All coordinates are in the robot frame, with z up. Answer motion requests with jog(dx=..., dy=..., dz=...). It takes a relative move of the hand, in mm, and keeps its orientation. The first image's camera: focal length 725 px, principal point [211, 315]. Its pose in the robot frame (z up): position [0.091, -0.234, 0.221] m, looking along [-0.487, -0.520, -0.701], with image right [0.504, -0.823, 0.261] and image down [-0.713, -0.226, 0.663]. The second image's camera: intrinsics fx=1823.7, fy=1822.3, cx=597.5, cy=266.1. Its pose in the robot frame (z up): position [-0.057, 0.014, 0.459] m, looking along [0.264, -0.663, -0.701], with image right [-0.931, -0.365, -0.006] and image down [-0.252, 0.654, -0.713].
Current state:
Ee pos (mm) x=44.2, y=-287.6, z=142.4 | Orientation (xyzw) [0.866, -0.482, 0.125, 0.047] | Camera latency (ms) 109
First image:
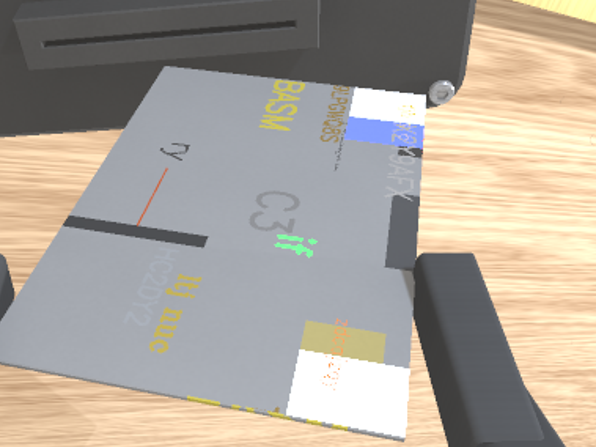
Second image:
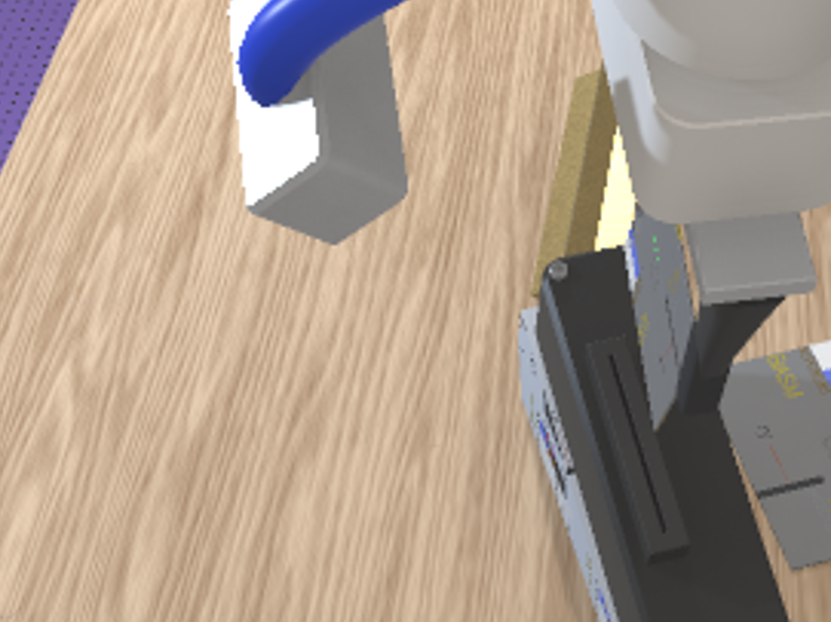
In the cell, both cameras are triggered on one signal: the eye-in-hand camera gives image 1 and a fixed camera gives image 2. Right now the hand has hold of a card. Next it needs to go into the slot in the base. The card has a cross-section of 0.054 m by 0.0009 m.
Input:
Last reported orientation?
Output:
[0.866, -0.482, 0.125, 0.047]
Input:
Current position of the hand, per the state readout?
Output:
x=44.2, y=-287.6, z=142.4
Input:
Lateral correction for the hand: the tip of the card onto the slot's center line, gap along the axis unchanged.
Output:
jog(dx=-9.4, dy=24.0, dz=-8.1)
